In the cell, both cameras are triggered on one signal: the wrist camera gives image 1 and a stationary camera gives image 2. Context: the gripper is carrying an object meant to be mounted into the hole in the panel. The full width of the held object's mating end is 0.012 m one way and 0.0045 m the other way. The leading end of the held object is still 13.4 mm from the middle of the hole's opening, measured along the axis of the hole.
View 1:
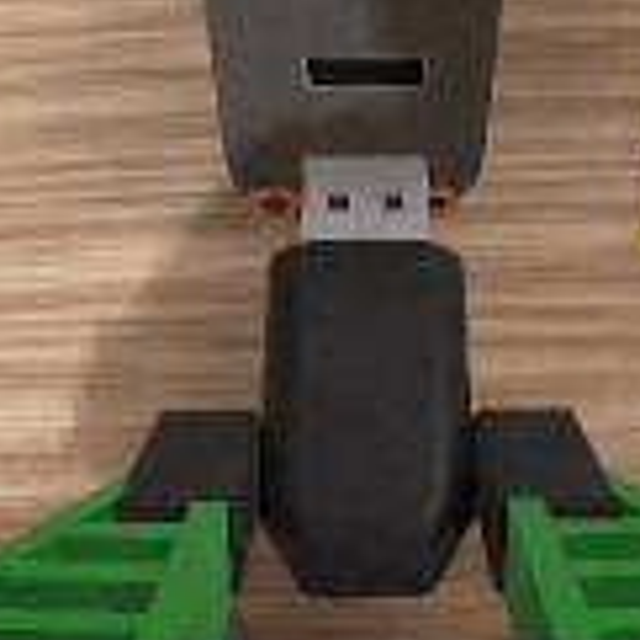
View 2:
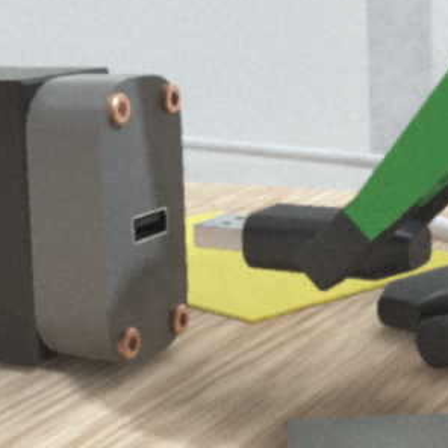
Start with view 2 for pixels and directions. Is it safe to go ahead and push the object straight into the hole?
Yes. It's lined up and straight, so slide it straight in.
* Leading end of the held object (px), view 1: [365, 169]
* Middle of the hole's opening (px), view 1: [365, 70]
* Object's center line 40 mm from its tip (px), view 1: [367, 553]
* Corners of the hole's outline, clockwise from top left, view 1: [306, 55], [424, 55], [422, 85], [308, 86]
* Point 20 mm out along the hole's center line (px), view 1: [365, 224]
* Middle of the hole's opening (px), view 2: [150, 225]
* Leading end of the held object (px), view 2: [208, 229]
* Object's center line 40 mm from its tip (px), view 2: [405, 247]
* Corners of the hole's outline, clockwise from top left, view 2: [132, 219], [165, 208], [166, 231], [133, 243]
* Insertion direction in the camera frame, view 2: [-0.83, -0.01, 0.56]
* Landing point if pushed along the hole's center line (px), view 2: [150, 224]
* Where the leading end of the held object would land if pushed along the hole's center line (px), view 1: [365, 70]
